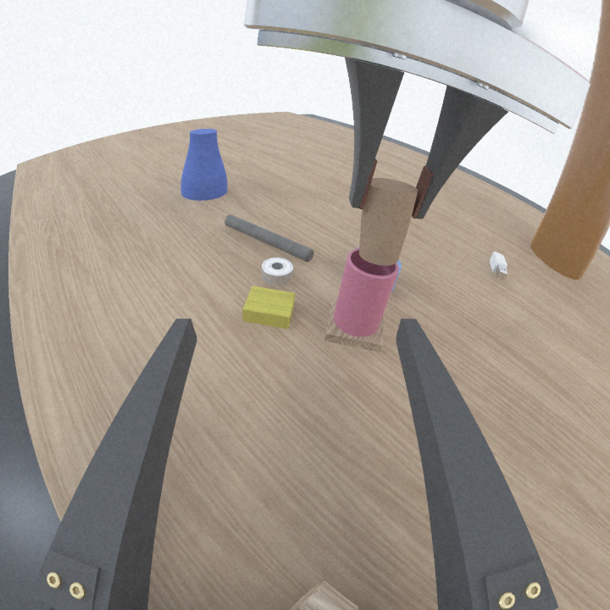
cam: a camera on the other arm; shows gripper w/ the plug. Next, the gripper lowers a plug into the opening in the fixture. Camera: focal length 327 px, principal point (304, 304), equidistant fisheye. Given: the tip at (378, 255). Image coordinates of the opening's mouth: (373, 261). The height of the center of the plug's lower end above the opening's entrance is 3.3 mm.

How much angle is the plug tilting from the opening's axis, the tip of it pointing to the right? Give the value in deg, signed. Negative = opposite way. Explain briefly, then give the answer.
Tip at (378, 255)
30 mm back along its center line: (389, 198)
If it were straight, that would be at (393, 200)
The difference has a component of 5.1 px to the left
At about 2.21 px/mm, that's 5.1 / 2.21 = 2.3 mm
Its upper end leans asin(2.3 / 30) = 4° that way, so its tip points to the right
=> 4
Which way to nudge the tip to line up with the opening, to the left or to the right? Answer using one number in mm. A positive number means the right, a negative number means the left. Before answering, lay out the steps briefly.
Tip at (378, 255), opening at (373, 261)
Gap along the axis ≈ 3.3 mm
Pushed straight in, it lands at (377, 261)
Its miss has a component of 3.4 px to the right
Scale that way ≈ 2.01 px/mm
Offset = 3.4 / 2.01 = 1.7 mm
=> -1.7
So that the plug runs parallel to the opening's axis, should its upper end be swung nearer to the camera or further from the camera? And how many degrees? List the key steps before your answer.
If it were straight, the plug would be seen about 60° from end-on
It's seen about 65° from end-on
Its upper end leans 65 - 60 = 5° further from the camera, so its tip points nearer to the camera
=> Nearer, 5°
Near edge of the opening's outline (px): (369, 273)
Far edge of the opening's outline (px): (376, 250)
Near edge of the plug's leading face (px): (376, 264)
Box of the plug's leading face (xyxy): [359, 247, 398, 265]
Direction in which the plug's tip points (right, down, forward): [-0.07, 0.81, 0.58]
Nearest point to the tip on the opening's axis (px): (375, 256)
